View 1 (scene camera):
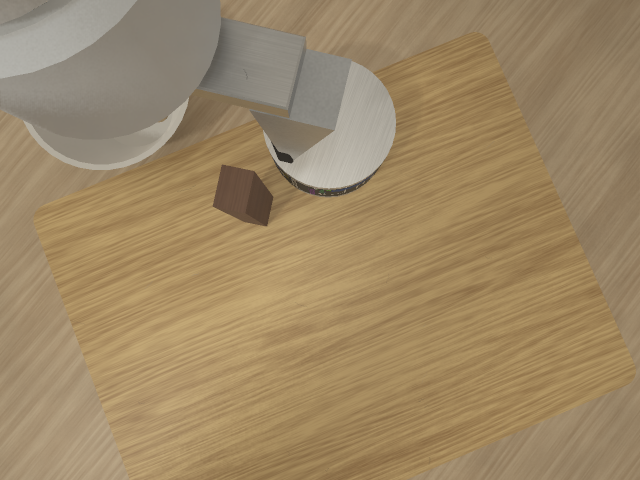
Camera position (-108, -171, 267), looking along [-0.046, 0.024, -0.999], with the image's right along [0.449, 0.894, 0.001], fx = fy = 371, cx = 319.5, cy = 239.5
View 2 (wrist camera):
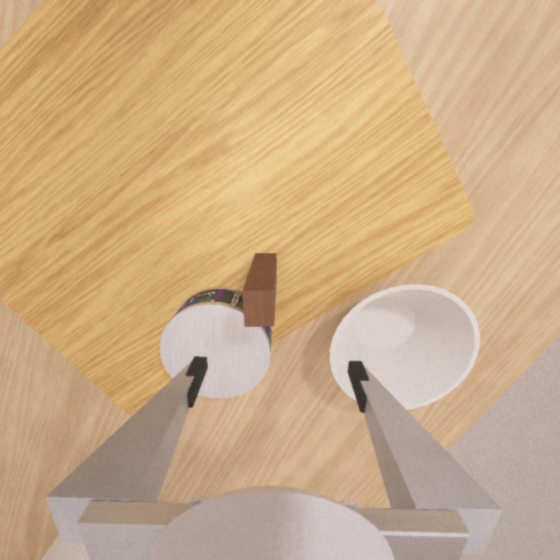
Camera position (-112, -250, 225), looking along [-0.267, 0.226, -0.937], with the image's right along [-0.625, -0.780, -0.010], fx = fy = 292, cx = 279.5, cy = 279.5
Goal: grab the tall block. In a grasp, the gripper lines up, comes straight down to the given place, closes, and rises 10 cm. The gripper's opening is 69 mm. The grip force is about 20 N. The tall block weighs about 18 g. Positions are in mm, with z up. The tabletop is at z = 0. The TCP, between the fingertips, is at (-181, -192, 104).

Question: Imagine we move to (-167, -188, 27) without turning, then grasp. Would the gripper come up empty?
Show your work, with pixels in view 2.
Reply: Open fingertips: (216, 287) and (310, 290)
Their height above the table: 27 mm
Way in: clear.
The fingers overlap it by 51 mm from their tips.
Width at the pads: 16 mm
Once gripped, the pads press on it head-on.
Weight: about 18 g
Center of mass: (263, 283), 10 mm horizontally from the middle of where it's gripped
The pads can hold that.
Answer: No.

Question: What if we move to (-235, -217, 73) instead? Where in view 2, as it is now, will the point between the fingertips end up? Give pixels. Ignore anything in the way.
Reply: (363, 368)

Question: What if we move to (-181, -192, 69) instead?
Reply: (278, 328)

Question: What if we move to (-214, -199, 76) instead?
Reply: (322, 366)

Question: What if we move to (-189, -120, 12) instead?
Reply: (220, 347)
